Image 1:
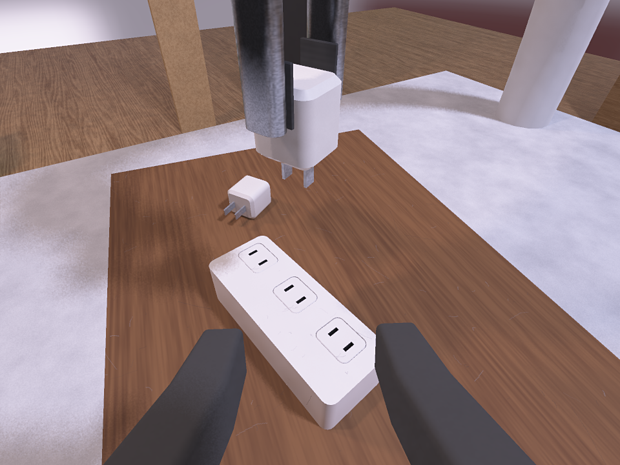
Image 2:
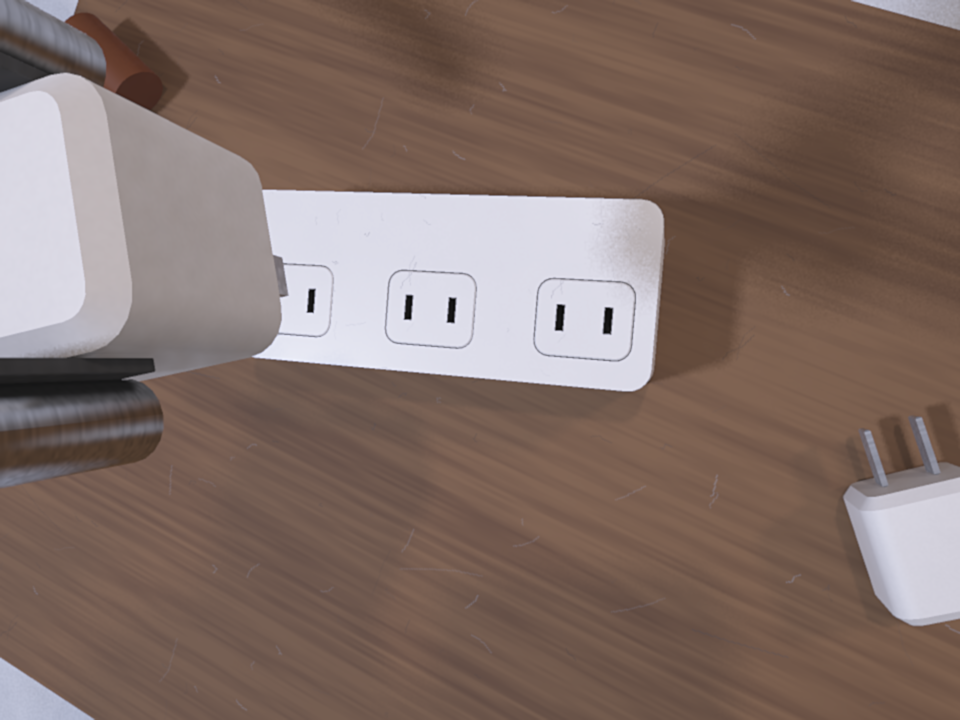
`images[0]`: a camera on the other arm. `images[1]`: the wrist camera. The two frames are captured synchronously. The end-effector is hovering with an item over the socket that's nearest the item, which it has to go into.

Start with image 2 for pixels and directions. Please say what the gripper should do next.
Turn the item 15.5° clockwise, as seen from its rear end. Move the item 3 mm toward the top of the picture and 1 mm toward the viewer. Then push it straight in.
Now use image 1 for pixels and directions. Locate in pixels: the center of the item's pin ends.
[297, 180]
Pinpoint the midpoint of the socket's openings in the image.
[294, 293]
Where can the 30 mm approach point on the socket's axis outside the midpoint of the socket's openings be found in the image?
[294, 263]
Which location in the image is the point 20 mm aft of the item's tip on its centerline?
[296, 143]
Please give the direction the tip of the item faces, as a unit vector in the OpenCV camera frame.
[0.00, 0.73, 0.68]
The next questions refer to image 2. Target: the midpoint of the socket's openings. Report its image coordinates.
[429, 308]
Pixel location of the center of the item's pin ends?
[248, 286]
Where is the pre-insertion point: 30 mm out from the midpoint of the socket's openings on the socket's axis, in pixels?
[390, 300]
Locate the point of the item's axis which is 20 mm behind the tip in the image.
[165, 269]
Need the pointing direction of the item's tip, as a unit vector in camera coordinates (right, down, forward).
[0.25, 0.02, 0.97]
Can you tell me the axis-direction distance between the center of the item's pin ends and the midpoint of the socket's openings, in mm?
88 mm
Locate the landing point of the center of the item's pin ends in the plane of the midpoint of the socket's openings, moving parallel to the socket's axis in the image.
[424, 317]
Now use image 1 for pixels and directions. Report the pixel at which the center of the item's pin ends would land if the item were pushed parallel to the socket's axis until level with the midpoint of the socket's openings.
[299, 293]
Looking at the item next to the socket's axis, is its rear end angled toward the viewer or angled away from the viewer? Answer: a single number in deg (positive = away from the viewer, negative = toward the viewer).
-0.6
